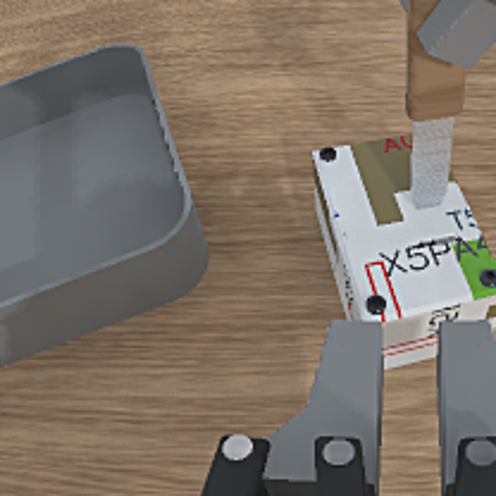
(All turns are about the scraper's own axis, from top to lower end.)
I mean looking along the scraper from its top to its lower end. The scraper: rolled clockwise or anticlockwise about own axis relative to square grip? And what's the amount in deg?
Clockwise, 4.3°
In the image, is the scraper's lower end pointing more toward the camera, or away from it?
Away
